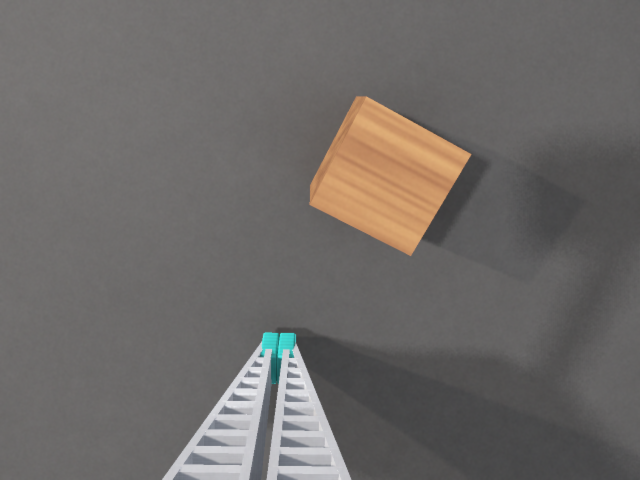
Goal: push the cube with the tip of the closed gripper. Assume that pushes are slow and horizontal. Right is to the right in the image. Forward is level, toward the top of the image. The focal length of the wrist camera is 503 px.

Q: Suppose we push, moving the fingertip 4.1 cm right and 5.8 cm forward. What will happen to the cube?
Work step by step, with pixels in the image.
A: The push goes from (279, 345) to (394, 193).
In the image, it goes mostly up.
The center of mass is at (381, 171). Projected to the push's height, it's at (378, 167).
The push's line passes right of the center of mass.
Pushing up, right of the center of mass, turns it counterclockwise.
Answer: It slides, and turns counterclockwise by about 30° (seen from above).
